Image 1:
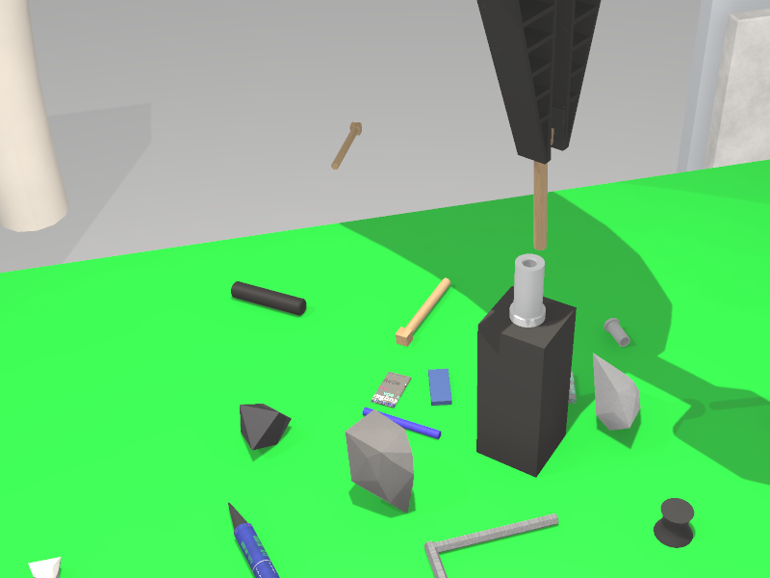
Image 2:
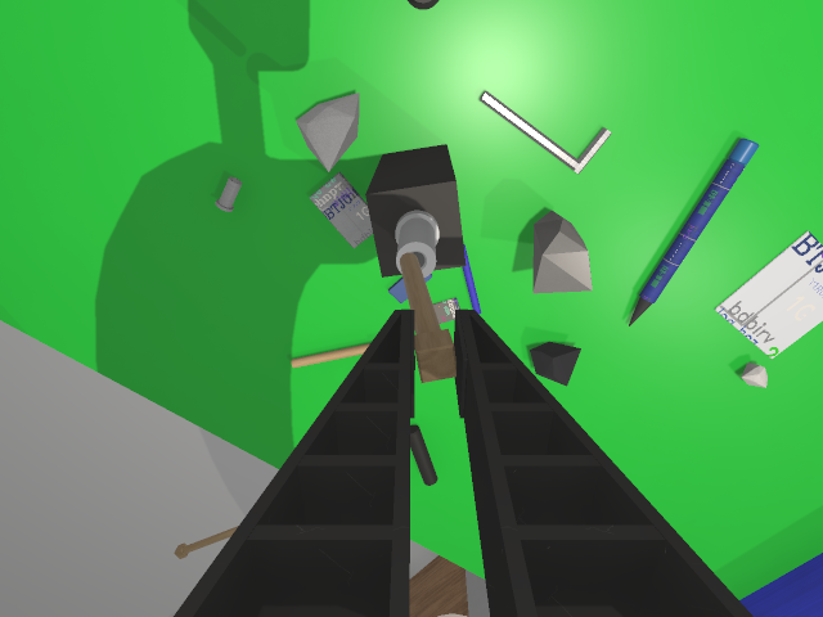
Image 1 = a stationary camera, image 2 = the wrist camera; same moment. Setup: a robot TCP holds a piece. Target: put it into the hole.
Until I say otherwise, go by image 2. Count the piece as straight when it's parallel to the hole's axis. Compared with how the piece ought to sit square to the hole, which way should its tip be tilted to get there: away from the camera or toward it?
Toward it
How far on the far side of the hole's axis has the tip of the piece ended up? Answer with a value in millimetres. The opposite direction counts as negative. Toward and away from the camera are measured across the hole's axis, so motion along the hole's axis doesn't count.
-4.1
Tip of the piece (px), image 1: (540, 246)
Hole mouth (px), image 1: (529, 262)
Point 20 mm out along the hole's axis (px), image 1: (531, 231)
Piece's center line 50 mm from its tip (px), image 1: (540, 170)
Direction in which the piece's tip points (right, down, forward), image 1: [0.10, 0.71, 0.69]
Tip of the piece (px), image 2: (408, 261)
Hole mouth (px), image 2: (416, 261)
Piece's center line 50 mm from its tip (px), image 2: (425, 320)
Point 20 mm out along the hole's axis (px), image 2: (415, 281)
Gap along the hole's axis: 11.1 mm
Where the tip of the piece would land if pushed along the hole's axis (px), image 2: (409, 250)
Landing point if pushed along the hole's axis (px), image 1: (539, 263)
